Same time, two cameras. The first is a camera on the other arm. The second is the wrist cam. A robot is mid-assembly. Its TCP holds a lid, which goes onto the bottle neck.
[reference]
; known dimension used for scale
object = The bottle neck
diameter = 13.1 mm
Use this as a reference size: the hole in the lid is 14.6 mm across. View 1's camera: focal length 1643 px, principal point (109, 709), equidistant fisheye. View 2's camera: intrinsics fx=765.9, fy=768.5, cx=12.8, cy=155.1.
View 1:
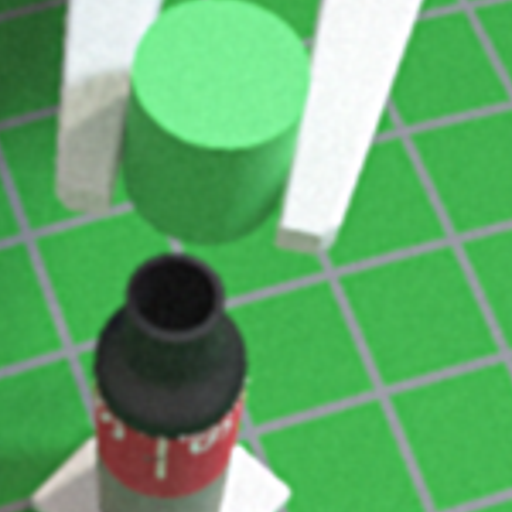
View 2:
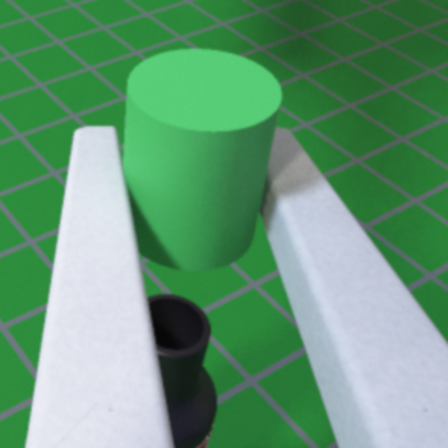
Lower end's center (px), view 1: (203, 175)
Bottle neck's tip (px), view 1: (175, 295)
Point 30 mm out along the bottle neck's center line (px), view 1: (183, 176)
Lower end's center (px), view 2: (185, 224)
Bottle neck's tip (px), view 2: (171, 323)
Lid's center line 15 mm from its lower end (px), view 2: (196, 138)
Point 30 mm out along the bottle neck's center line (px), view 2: (199, 188)
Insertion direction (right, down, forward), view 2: [0.00, 0.77, 0.64]
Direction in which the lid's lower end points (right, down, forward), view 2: [0.05, 0.79, 0.61]
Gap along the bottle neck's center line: 25.9 mm
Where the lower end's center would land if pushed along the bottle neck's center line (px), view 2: (163, 338)
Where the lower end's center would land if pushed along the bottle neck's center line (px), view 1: (193, 277)

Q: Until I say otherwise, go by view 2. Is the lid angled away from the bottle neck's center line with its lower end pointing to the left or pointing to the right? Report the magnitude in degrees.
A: 3° right

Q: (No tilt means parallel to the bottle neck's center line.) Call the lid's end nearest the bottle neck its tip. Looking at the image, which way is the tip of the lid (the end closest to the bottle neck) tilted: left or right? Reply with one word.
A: right

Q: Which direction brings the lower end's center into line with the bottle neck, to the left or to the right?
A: Right

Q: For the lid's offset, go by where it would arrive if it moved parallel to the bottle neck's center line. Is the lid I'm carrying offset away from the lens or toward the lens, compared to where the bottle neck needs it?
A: It's offset toward the lens.

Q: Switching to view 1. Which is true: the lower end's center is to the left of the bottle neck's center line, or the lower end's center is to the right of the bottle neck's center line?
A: Right

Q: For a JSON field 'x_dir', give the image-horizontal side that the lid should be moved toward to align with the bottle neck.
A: left
